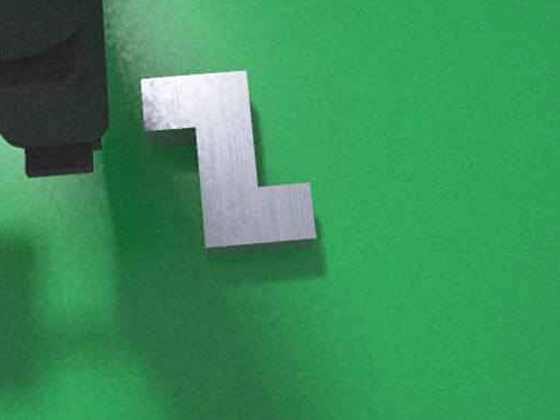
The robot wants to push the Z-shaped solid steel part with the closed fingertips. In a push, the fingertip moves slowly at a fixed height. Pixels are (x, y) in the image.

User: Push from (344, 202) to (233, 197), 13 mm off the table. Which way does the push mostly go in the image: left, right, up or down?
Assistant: left

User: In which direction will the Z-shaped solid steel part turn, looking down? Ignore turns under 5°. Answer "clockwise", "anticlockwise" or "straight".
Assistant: clockwise
